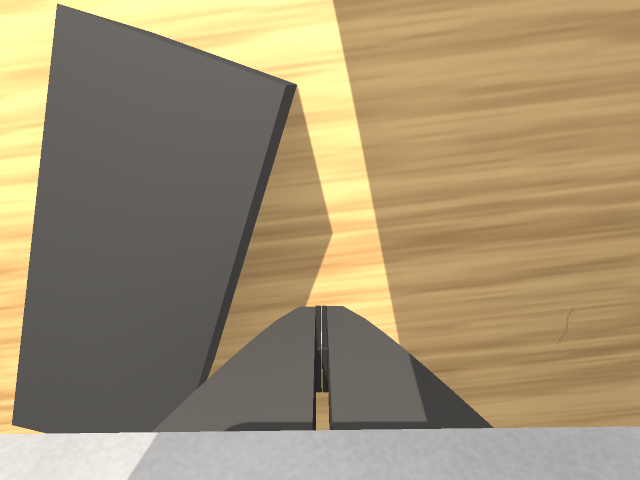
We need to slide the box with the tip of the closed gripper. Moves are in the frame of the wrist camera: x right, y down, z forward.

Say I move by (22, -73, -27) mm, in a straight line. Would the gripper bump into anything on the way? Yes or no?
No

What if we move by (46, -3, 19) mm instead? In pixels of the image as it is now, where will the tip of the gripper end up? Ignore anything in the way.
(454, 304)
